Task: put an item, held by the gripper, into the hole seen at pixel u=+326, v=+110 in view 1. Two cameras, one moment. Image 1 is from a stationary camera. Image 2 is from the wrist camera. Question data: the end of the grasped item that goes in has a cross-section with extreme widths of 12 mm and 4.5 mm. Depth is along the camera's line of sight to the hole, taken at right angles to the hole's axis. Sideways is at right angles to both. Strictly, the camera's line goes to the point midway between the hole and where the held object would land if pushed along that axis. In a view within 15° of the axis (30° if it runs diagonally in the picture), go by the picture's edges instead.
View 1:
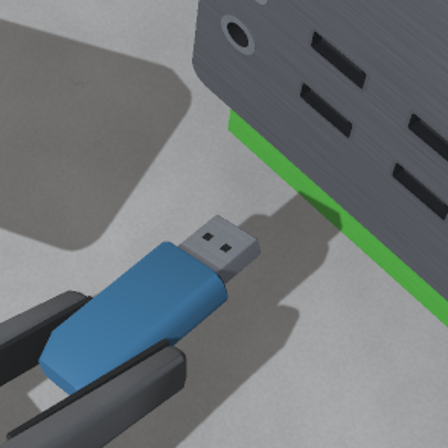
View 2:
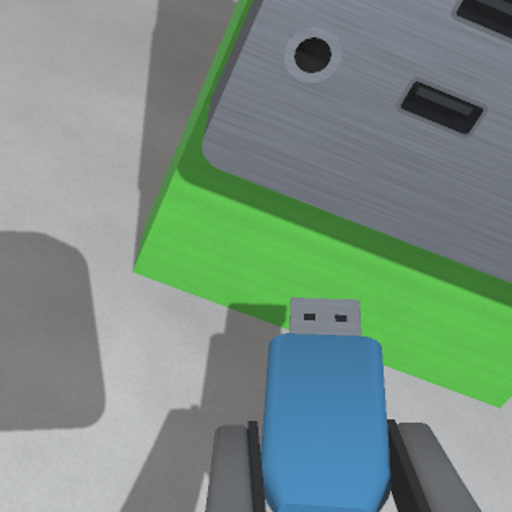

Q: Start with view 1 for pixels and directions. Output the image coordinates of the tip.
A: (239, 233)
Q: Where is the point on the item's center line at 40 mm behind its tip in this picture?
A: (91, 356)
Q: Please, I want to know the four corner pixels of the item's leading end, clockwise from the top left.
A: (216, 213), (257, 238), (262, 254), (221, 228)
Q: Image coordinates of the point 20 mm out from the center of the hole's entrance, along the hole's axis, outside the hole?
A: (250, 171)
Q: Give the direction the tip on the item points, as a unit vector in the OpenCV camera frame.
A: [0.75, -0.54, 0.39]
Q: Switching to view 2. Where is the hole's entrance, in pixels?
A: (441, 108)
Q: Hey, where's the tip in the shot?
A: (324, 307)
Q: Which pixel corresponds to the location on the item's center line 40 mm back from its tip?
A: (324, 475)
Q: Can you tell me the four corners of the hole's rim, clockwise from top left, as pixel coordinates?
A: (415, 80), (485, 108), (467, 135), (398, 107)
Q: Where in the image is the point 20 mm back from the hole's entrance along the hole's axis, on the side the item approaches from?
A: (454, 169)
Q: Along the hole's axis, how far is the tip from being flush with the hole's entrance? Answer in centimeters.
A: 1.49 cm
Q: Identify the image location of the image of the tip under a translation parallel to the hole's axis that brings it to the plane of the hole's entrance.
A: (324, 259)
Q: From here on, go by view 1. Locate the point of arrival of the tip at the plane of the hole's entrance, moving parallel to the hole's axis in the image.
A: (290, 190)
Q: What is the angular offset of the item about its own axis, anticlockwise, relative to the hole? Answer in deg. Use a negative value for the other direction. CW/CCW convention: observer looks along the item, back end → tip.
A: +23.0
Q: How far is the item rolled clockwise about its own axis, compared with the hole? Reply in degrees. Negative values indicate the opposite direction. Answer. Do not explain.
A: -23.0
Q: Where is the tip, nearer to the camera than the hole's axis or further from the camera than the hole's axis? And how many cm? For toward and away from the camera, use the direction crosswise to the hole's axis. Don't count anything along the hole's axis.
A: Further, 3.39 cm
